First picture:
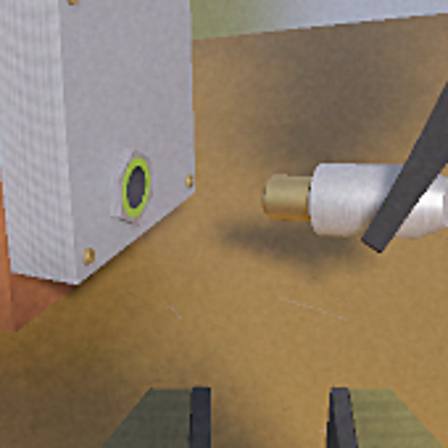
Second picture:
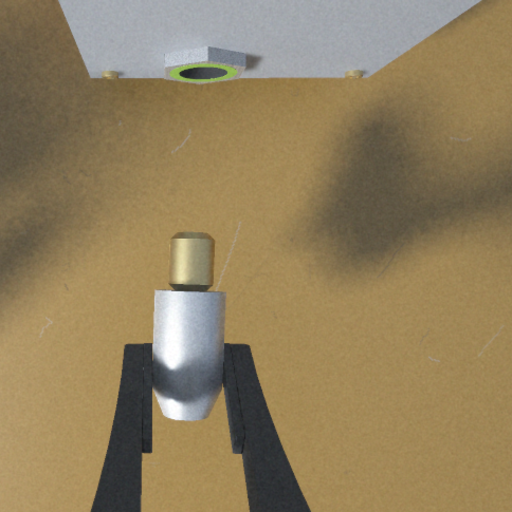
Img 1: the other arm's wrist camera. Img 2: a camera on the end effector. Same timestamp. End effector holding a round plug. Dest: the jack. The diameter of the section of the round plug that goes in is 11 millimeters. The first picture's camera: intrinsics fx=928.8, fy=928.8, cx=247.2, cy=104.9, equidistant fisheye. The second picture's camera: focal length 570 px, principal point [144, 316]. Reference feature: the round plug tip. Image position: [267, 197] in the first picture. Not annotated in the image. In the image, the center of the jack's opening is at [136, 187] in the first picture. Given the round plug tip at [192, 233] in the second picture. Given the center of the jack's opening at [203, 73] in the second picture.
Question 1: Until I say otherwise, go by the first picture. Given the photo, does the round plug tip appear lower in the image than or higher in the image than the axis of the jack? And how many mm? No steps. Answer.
1 mm higher
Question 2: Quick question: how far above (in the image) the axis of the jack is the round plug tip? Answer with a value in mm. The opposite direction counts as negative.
1
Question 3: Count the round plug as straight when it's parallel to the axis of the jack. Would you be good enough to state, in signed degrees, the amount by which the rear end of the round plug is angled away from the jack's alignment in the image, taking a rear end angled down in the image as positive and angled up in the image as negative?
-4.1°
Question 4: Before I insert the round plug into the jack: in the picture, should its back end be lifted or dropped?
Dropped
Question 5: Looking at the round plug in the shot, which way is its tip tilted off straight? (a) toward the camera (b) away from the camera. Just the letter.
b
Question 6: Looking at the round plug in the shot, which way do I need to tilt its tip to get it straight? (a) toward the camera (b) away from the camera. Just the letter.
a
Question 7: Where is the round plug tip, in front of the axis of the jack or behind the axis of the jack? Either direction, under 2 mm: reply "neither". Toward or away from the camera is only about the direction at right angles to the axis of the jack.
in front
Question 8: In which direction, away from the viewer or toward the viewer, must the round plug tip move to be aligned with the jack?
away
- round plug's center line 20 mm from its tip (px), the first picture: [345, 200]
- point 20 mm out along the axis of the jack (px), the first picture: [206, 195]
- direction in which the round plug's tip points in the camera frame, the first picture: [-0.92, 0.01, 0.39]
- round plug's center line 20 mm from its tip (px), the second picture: [189, 315]
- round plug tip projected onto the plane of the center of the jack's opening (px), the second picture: [194, 70]
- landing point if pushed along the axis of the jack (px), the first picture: [132, 181]
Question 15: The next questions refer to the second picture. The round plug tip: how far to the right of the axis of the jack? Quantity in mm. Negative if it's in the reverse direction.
-2
